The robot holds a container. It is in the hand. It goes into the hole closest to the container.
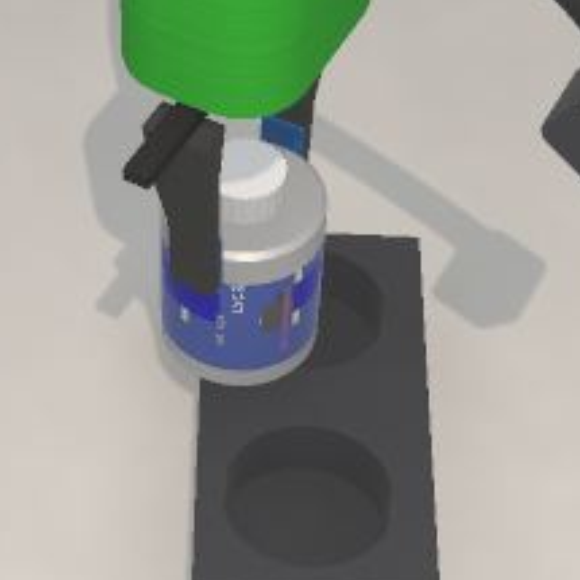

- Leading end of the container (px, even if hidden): x=239, y=327
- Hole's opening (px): x=306, y=306
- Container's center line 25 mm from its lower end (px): x=240, y=280
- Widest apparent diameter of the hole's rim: 160 px
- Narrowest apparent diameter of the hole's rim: 119 px
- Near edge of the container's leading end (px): x=232, y=384
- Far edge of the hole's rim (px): x=311, y=248
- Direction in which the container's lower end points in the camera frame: [0.01, 0.66, 0.76]
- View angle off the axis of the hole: 41.2 deg
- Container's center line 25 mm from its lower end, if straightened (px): x=242, y=280
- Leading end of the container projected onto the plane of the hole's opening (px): x=238, y=329
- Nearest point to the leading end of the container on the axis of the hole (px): x=306, y=305

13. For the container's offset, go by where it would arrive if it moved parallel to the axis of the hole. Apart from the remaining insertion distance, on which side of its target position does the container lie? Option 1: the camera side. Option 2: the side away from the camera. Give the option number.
1

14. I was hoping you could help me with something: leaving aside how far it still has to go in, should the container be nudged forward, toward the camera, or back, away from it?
back
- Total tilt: 1.7 deg
